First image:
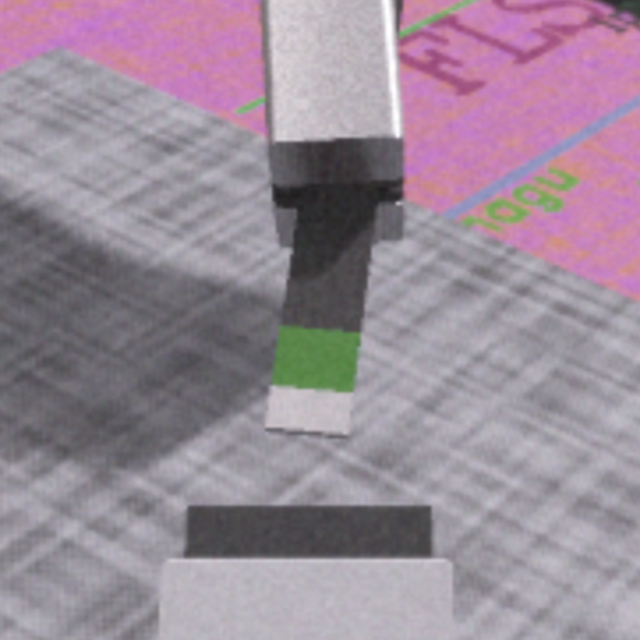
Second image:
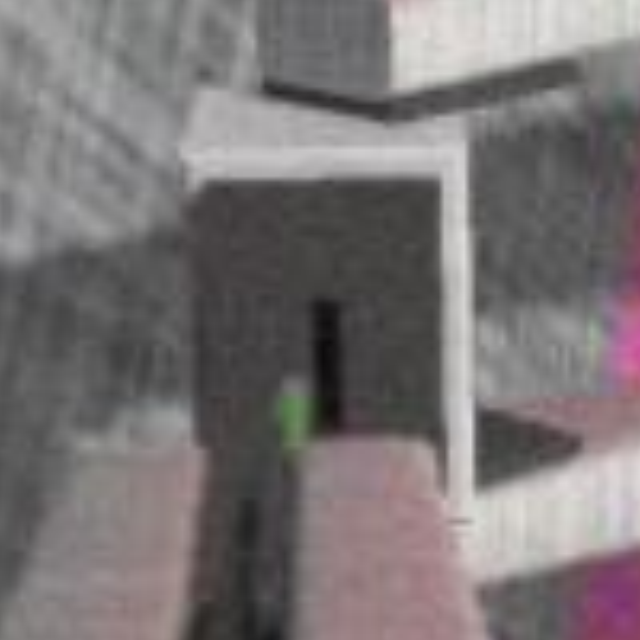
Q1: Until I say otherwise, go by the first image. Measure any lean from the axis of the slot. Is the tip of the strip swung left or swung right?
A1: It's swung left.
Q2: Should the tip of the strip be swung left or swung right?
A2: It should be swung right.
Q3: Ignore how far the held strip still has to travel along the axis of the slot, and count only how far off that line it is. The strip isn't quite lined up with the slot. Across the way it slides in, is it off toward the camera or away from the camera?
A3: away
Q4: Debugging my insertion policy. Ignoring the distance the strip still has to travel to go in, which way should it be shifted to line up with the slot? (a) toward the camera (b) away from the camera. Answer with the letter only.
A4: a
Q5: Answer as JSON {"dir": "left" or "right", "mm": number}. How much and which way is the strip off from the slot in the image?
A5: {"dir": "left", "mm": 1}
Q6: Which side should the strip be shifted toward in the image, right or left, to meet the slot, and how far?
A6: Right, 1 mm
